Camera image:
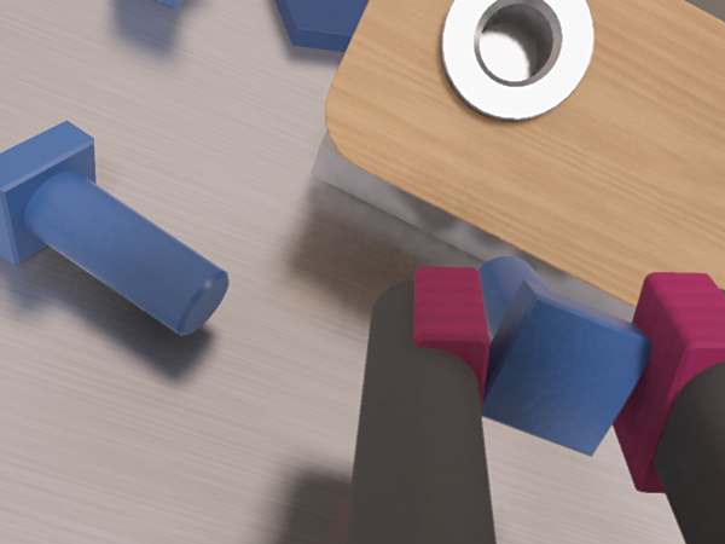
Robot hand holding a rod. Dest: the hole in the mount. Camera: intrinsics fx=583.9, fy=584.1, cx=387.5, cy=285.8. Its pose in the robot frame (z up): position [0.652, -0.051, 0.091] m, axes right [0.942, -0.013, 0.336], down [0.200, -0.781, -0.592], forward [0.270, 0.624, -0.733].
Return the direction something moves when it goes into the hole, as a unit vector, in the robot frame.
[0.26, 0.76, -0.59]
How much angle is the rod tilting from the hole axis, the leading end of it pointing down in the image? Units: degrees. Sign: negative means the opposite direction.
-7
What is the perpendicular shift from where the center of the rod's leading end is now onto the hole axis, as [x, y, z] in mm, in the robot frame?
[-9.9, 28.7, 32.3]
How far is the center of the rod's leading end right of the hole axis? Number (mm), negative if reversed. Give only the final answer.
-1.2
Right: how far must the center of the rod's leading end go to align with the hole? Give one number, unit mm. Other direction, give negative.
+1.2
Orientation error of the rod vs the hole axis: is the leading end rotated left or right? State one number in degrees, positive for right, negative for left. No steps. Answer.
-3
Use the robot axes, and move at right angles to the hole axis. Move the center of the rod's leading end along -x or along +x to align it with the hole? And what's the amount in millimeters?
9.9 mm -x
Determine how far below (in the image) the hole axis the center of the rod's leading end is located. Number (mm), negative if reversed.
+44.3
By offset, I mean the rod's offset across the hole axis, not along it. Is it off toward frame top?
No
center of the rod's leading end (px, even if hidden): (503, 287)
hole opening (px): (517, 41)
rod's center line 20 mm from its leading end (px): (530, 327)
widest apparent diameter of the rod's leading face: 60 px
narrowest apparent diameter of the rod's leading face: 55 px
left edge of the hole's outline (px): (480, 41)
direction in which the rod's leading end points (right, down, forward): [-0.02, -0.31, 0.95]
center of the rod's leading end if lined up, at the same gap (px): (520, 38)
